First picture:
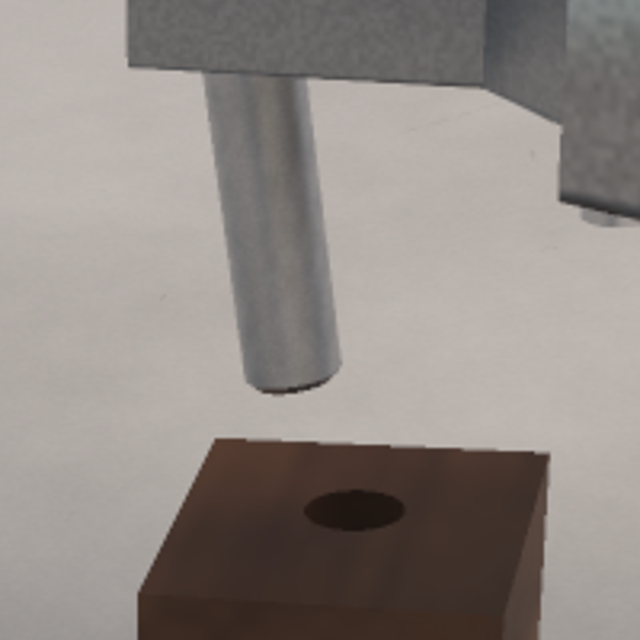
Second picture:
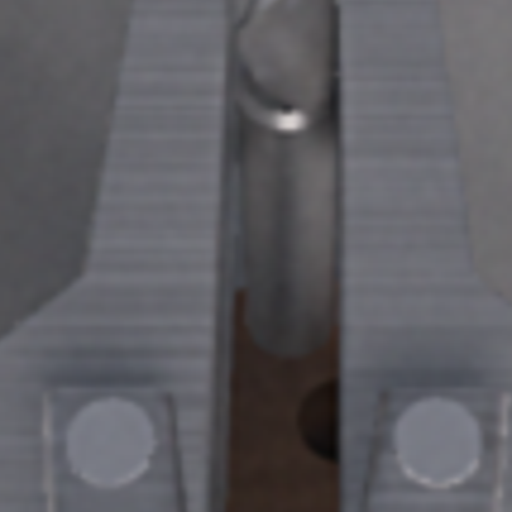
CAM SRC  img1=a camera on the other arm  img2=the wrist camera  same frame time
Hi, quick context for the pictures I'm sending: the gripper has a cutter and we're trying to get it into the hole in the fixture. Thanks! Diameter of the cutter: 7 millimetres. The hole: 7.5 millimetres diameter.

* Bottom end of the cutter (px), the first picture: (294, 380)
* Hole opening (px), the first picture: (354, 510)
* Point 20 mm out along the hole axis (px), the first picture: (360, 252)
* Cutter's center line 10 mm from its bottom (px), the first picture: (276, 246)
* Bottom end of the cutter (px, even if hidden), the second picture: (290, 323)
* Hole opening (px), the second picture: (341, 420)
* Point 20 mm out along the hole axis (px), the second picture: (342, 323)
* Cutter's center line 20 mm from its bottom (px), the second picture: (288, 174)
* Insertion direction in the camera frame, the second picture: [0.00, 0.57, 0.82]
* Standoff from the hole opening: 11.6 mm
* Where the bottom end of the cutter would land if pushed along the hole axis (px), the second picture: (293, 379)
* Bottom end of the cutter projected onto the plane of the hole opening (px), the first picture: (292, 527)
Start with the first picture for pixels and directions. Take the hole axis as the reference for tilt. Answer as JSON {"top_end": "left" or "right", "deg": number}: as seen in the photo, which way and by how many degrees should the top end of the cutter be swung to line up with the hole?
{"top_end": "right", "deg": 8}
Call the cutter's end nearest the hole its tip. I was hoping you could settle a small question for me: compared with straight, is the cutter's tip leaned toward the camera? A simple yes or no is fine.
Yes
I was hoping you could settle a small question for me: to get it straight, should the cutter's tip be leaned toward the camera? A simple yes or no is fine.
No
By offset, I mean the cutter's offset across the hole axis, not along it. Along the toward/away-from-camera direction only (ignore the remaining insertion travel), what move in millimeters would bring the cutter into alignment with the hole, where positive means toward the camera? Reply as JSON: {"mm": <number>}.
{"mm": -3.1}
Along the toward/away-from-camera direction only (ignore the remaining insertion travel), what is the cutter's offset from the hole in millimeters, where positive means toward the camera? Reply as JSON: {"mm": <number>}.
{"mm": 3.1}
